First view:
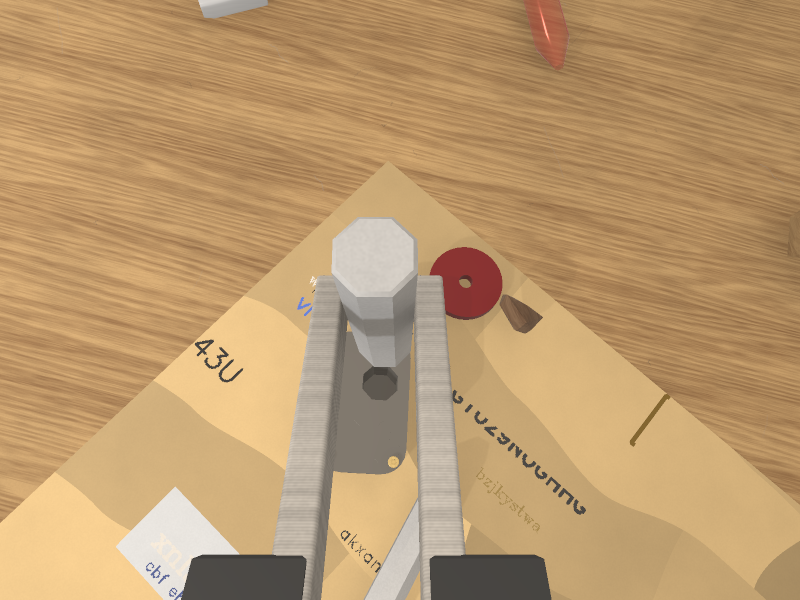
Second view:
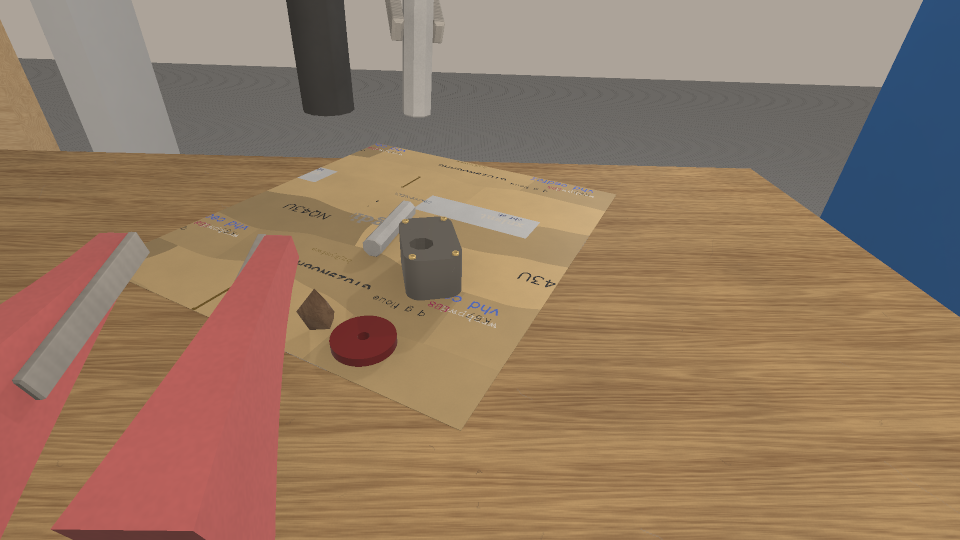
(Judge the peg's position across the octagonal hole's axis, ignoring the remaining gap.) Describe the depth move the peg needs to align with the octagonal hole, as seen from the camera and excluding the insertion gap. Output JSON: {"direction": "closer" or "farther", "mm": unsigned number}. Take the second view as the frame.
{"direction": "closer", "mm": 1.5}
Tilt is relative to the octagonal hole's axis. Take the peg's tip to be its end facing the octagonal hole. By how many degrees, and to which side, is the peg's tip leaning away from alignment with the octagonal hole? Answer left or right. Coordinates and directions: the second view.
3 degrees, left
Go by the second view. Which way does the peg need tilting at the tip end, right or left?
Right
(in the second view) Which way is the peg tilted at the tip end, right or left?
Left
